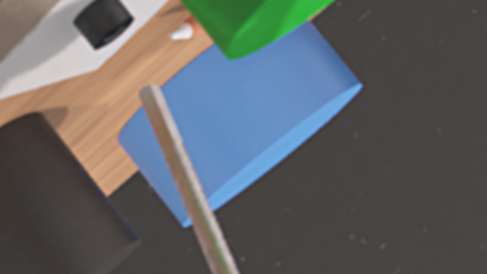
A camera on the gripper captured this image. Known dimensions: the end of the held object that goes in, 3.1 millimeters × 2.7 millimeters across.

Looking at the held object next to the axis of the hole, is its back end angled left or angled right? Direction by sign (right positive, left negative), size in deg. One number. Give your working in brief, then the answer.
Leading end at (147, 89)
20 mm back along its center line: (199, 210)
If it were straight, that would be at (239, 205)
The difference has a component of 33.9 px left
At about 7.64 px/mm, that's 33.9 / 7.64 = 4.4 mm
Its back end leans asin(4.4 / 20) = 13° that way, so its leading end points right
Answer: -13

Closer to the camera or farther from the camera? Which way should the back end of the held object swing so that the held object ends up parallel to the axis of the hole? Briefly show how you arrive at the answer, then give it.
If it were straight, the held object would be seen about 80° from end-on
It's seen about 57° from end-on
Its back end leans 80 - 57 = 23° closer to the camera, so its leading end points farther from the camera
Answer: Farther

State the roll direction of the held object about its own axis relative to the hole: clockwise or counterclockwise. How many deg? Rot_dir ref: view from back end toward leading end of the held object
Hard to tell from this view: probably between 32 degrees clockwise and 3 degrees counterclockwise. A closer look or another angle would help.

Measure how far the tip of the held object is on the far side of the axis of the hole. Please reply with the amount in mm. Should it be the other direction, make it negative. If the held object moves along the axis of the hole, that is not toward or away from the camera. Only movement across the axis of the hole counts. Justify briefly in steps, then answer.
Leading end at (147, 89), hole at (114, 33)
Gap along the axis ≈ 9.4 mm
Pushed straight in, it lands at (105, 35)
Its miss has a component of 4.1 px closer to the camera
Scale that way ≈ 1.58 px/mm
Offset = 4.1 / 1.58 = 2.6 mm
Answer: -2.6

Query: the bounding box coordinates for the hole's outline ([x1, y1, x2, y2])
[104, 26, 123, 41]

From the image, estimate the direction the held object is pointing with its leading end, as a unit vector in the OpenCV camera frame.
[-0.35, -0.79, 0.50]

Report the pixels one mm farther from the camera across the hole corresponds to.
1.6

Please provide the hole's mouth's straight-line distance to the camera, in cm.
19.0 cm
